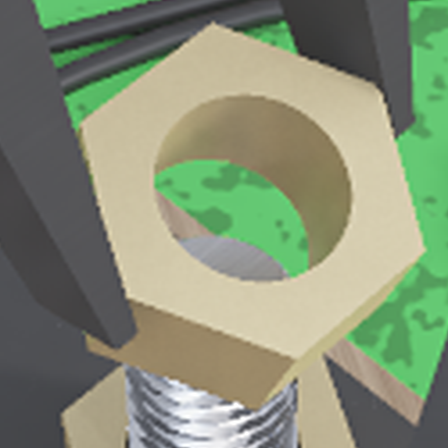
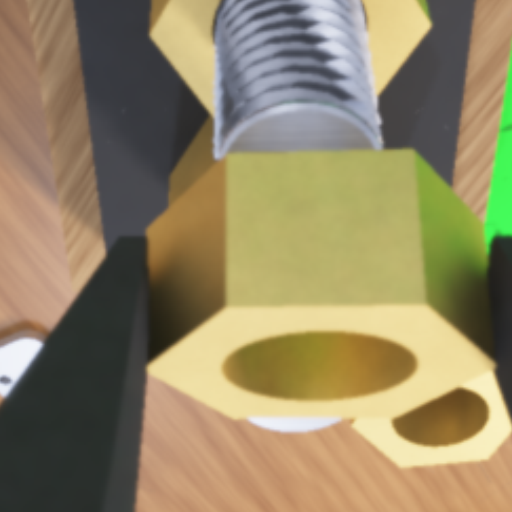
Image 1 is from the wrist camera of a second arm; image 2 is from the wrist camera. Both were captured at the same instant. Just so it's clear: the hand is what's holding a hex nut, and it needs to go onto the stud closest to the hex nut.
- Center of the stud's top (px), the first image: [209, 302]
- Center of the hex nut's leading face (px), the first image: [215, 248]
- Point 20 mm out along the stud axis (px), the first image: [207, 209]
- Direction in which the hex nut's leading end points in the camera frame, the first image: [-0.24, 0.38, 0.89]
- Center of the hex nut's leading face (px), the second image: [313, 224]
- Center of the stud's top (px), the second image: [299, 172]
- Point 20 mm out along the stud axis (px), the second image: [307, 273]
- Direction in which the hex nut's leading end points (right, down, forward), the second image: [0.02, -0.90, 0.44]
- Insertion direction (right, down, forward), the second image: [0.03, -0.69, 0.72]
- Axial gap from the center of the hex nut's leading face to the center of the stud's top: 10.6 mm
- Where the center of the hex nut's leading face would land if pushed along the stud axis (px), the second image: [309, 172]
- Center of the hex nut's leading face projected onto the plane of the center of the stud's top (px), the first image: [216, 296]
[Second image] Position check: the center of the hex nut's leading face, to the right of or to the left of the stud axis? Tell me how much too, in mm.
Right, 1.3 mm
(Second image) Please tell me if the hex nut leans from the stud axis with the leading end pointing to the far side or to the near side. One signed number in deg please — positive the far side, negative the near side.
-20.1
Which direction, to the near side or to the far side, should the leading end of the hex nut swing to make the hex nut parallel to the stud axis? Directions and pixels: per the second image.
Far side
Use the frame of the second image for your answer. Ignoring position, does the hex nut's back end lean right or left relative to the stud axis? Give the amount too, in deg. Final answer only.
Left, 2.1°
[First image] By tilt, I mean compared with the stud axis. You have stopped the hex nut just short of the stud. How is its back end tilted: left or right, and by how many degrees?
Right, 13.4°
